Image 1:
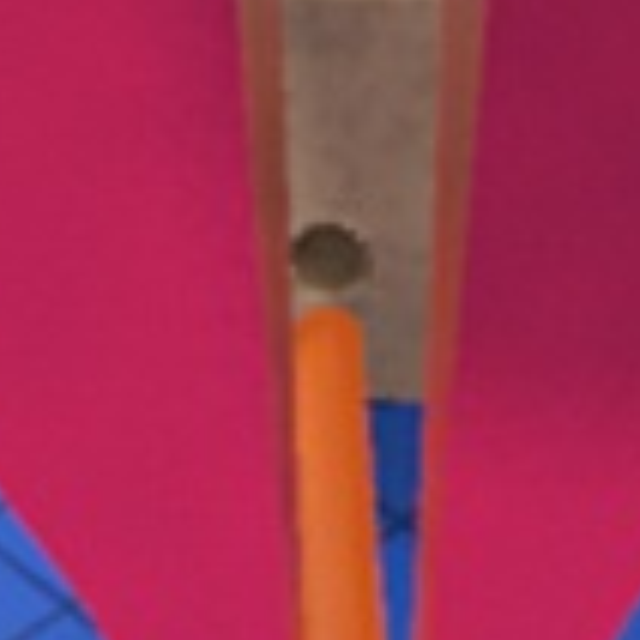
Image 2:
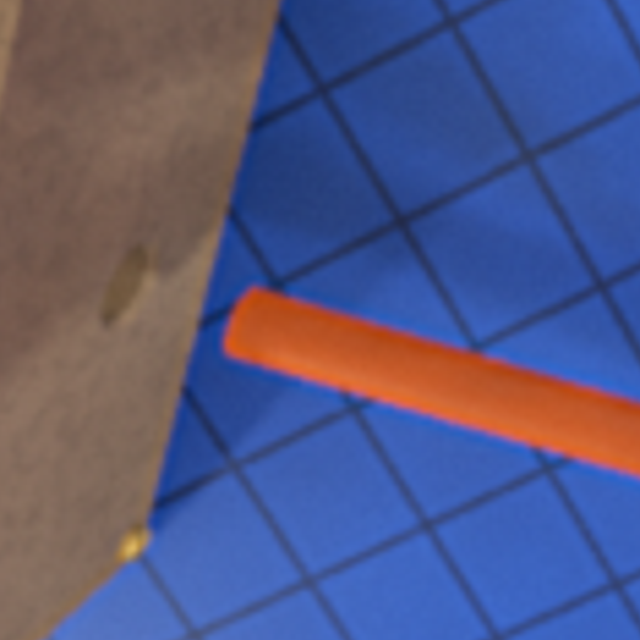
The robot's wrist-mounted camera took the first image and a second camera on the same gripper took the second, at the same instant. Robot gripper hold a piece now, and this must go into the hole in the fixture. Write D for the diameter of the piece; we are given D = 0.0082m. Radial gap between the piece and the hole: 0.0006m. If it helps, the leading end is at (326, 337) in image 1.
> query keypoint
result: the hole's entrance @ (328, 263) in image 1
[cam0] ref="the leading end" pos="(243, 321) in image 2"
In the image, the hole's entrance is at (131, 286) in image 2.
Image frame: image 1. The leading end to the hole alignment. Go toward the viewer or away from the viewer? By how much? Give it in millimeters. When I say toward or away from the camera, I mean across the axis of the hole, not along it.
toward, 0.9 mm

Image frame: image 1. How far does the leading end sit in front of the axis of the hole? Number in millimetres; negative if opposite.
-0.9
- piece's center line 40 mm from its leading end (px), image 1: (340, 586)
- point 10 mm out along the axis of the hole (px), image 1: (326, 315)
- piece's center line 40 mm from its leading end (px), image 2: (575, 419)
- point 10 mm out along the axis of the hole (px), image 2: (215, 315)
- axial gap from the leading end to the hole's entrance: 12.9 mm
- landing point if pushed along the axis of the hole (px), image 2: (135, 284)
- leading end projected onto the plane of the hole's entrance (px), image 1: (328, 270)

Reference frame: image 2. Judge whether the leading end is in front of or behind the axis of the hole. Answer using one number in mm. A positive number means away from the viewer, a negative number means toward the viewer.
+0.8
